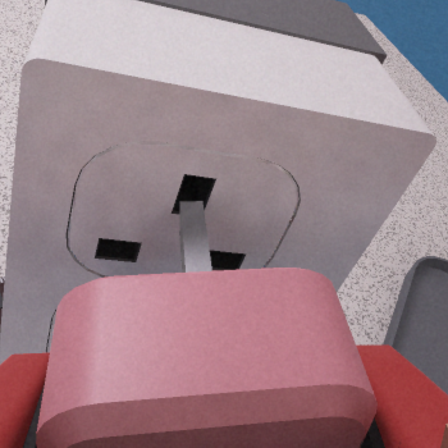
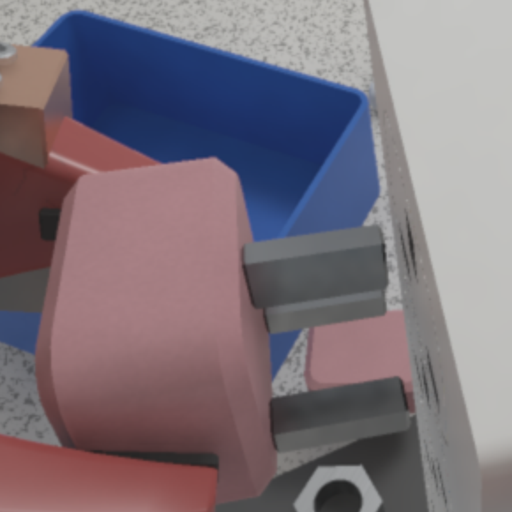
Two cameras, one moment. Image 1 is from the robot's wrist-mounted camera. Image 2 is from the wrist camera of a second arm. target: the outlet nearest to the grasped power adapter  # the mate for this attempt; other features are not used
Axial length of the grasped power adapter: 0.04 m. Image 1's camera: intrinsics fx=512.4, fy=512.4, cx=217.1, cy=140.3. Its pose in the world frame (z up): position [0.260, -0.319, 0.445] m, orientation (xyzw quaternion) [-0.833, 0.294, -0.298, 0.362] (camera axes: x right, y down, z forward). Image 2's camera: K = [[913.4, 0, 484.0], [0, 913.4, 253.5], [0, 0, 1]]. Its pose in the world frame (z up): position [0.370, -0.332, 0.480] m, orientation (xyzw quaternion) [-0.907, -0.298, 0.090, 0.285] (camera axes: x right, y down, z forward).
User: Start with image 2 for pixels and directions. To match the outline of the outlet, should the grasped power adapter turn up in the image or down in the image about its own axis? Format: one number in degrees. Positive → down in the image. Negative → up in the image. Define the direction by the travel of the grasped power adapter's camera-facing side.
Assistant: 13.0
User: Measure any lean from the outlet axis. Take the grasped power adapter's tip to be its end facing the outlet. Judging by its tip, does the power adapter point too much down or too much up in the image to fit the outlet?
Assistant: down
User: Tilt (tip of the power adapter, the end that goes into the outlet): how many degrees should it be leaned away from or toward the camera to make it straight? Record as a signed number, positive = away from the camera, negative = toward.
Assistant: -1.7°
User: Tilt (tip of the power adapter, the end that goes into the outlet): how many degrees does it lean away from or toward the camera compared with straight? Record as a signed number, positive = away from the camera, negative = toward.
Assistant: 1.7°
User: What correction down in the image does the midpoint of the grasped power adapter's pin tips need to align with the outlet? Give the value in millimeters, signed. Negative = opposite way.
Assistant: -1.9
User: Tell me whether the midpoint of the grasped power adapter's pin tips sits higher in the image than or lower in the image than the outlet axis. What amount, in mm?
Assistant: 1.9 mm lower
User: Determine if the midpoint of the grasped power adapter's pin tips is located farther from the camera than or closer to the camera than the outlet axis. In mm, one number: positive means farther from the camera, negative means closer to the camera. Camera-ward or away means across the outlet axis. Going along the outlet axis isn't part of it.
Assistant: 0.5
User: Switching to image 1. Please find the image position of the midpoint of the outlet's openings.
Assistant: [183, 224]
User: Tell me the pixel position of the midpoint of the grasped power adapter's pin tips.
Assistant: [189, 245]
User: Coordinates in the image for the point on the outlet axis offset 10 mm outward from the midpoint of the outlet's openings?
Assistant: [186, 265]
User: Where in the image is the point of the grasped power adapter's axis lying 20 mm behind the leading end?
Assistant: [198, 338]
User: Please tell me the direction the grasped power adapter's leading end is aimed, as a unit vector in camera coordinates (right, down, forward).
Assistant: [-0.11, -0.57, 0.81]
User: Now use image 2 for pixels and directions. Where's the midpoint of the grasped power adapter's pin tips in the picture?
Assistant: [389, 296]
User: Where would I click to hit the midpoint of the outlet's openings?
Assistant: [414, 277]
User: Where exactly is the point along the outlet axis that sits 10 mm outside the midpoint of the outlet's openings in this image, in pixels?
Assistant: [342, 291]
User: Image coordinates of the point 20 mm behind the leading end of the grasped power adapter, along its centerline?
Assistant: [242, 320]
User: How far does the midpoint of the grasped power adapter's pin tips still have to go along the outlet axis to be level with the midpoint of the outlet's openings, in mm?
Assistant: 3.8 mm
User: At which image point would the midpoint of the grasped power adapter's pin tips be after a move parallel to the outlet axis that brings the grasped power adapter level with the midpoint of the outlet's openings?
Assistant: [417, 291]
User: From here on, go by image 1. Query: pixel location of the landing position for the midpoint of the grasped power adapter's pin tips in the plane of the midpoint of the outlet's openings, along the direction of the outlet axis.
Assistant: [188, 230]
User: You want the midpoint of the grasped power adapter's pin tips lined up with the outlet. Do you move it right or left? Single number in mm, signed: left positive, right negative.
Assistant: 0.8
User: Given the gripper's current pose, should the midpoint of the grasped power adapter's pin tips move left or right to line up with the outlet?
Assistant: left
